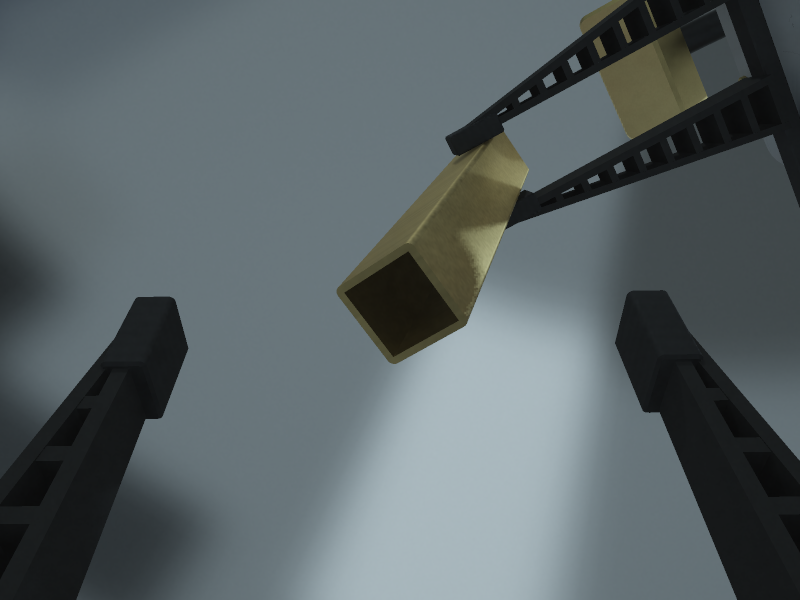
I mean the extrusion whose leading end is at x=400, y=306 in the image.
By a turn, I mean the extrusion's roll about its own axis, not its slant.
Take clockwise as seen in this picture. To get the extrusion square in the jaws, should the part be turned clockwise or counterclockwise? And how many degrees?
8° clockwise
